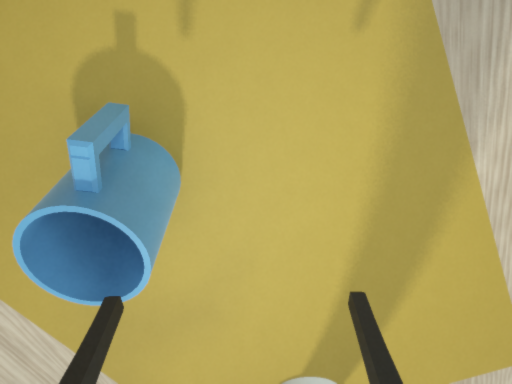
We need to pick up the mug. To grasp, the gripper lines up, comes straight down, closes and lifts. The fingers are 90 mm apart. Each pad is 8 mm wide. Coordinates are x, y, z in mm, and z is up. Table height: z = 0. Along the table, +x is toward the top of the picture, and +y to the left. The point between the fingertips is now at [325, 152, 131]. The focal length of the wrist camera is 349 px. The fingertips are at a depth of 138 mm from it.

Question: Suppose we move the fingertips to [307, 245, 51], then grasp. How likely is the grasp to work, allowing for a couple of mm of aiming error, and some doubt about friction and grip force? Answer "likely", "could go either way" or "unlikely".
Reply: could go either way
